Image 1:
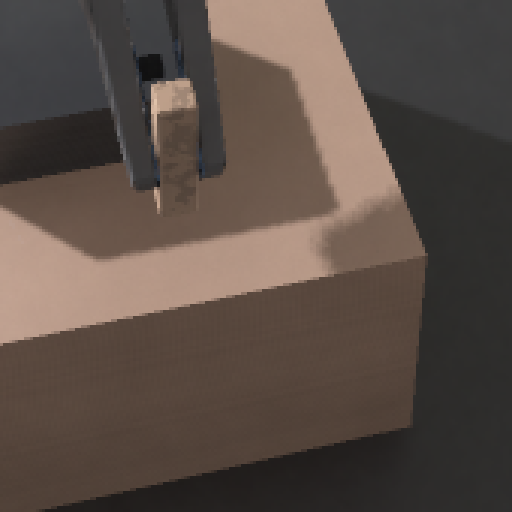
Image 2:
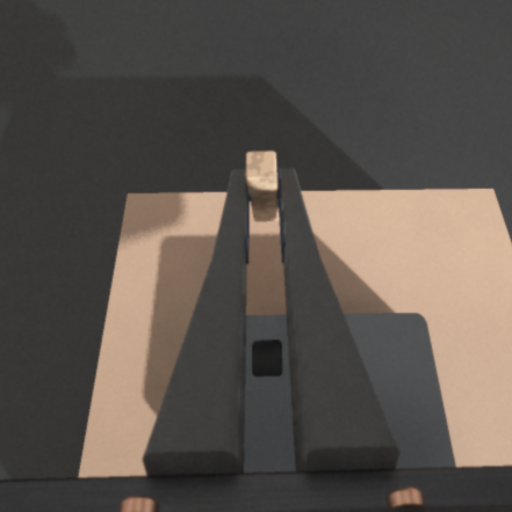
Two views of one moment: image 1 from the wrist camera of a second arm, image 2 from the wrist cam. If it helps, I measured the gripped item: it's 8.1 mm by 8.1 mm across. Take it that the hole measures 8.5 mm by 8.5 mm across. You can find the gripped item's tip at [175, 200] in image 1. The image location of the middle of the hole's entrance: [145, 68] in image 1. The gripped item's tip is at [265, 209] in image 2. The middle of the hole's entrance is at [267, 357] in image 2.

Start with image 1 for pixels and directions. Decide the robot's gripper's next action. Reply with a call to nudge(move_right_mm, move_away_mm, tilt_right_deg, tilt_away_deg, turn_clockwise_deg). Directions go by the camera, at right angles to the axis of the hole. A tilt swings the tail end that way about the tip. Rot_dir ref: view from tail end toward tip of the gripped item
nudge(-3.5, 40.4, -3, 3, 0)
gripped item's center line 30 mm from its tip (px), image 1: [173, 110]
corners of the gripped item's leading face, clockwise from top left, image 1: [155, 189], [188, 184], [195, 211], [161, 217]
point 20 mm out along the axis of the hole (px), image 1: [139, 6]
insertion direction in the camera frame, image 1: [0.03, 0.77, 0.63]
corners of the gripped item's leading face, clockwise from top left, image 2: [254, 199], [276, 198], [277, 220], [255, 220]
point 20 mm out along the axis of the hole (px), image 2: [267, 357]
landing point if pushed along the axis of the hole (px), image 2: [265, 210]
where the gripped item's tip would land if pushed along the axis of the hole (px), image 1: [175, 202]

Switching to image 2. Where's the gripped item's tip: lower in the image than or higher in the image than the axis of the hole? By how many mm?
higher, 41 mm

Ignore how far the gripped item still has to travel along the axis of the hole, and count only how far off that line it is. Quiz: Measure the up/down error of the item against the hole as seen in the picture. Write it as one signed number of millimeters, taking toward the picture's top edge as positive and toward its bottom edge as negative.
+41 mm
